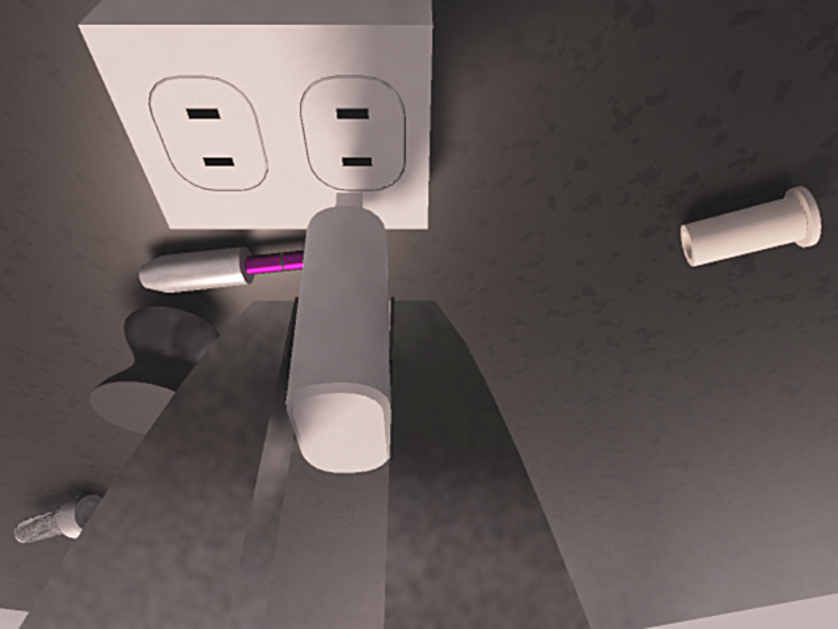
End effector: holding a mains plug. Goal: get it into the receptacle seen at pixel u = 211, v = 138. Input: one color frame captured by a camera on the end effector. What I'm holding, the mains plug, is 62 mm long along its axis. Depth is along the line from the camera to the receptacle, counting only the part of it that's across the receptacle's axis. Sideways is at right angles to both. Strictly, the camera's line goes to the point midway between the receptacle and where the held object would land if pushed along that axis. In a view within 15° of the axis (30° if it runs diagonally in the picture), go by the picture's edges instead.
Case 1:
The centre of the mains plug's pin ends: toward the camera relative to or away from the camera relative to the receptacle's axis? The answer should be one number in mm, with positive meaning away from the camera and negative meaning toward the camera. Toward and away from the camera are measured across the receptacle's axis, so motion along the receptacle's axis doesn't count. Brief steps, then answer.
Tip at [352, 214], receptacle at [211, 138]
Gap along the axis ≈ 7.2 mm
Pushed straight in, it lands at [354, 197]
Its miss has a component of 11.2 px away from the camera
Scale that way ≈ 3.31 px/mm
Offset = 11.2 / 3.31 = 3.4 mm
Answer: 3.4

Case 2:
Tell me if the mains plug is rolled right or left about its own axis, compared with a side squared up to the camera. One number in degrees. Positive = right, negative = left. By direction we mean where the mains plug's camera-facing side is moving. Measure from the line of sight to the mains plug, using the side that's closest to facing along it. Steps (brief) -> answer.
Across its tip, its midline runs from [339, 215] to [364, 214]
Square to the camera, that would run from [339, 213] to [364, 215]
So it's rolled about 7° left
Answer: -7

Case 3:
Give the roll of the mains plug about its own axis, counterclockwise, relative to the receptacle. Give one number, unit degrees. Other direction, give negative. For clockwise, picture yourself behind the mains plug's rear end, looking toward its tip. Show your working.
Across its tip, its midline runs from [339, 215] to [364, 214]
Matched to the receptacle, that would run from [339, 215] to [364, 214]
So it's rolled about 0°
Answer: 0

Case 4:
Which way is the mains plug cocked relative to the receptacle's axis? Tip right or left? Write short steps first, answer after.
Tip at [352, 214]
50 mm back along its center line: [345, 380]
If it were straight, that would be at [333, 380]
The difference has a component of 11.4 px right
At about 5.13 px/mm, that's 11.4 / 5.13 = 2.2 mm
Its rear end leans asin(2.2 / 50) = 3° that way, so its tip points left
Answer: Left

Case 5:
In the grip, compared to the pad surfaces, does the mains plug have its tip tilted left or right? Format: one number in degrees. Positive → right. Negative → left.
-3

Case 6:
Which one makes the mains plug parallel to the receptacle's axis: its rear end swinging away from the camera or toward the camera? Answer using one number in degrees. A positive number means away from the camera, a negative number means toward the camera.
1

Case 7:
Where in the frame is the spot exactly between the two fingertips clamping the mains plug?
[348, 325]

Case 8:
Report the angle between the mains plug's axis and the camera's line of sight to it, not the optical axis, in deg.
39°

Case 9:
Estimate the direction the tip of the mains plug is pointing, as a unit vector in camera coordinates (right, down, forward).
[-0.05, -0.77, 0.64]

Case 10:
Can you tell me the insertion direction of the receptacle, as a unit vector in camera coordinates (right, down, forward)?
[0.00, -0.77, 0.64]
